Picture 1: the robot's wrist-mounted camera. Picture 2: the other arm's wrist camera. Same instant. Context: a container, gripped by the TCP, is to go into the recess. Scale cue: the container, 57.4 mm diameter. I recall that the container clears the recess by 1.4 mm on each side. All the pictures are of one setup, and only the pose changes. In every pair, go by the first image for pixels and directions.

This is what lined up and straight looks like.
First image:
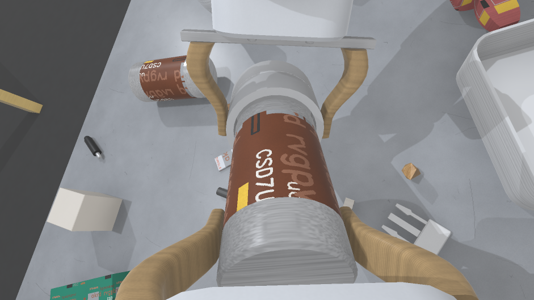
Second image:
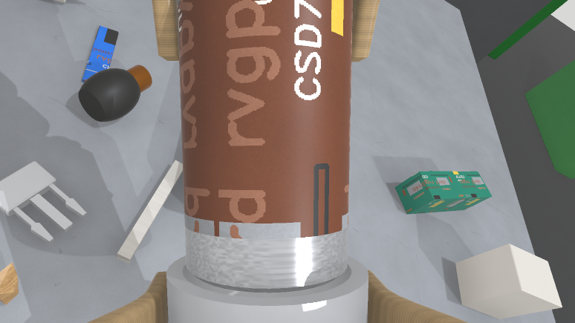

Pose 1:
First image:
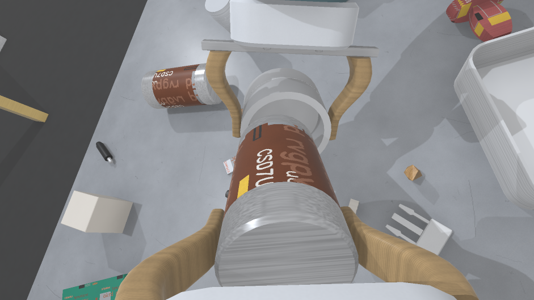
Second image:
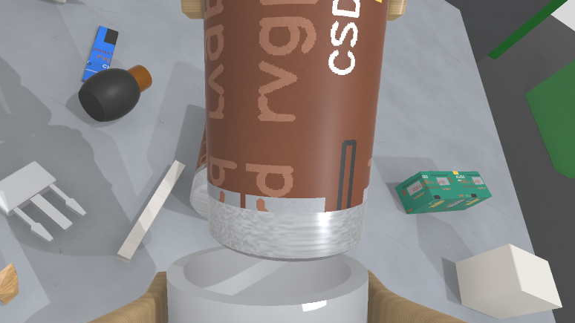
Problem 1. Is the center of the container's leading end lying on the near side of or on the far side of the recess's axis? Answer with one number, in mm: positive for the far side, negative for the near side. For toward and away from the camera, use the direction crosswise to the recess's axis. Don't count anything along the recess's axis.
5
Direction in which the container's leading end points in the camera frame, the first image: [-0.02, -0.44, 0.90]

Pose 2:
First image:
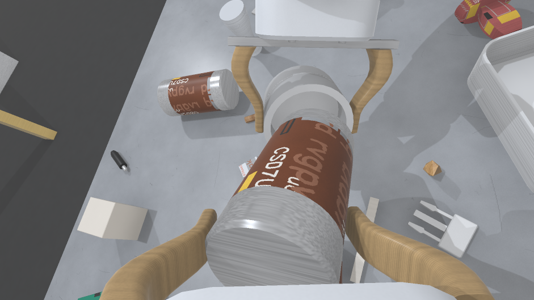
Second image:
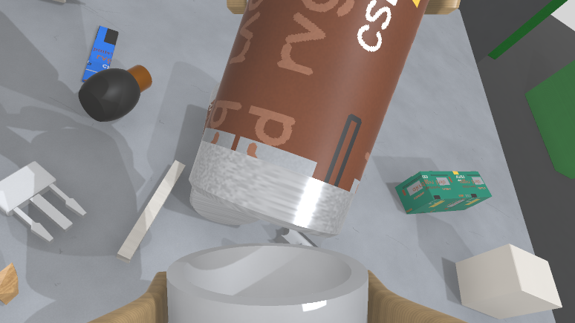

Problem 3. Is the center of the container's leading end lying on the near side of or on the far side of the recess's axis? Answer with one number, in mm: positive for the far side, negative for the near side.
3
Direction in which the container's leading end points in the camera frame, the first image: [0.31, -0.50, 0.81]

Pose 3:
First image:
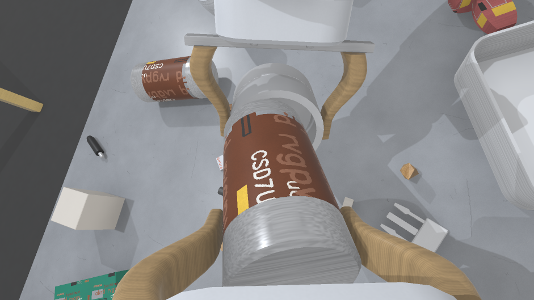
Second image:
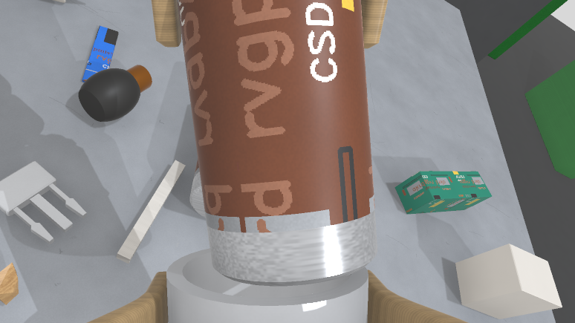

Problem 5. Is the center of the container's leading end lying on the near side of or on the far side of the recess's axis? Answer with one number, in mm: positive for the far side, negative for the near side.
-4
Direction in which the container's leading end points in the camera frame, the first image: [-0.13, -0.60, 0.79]
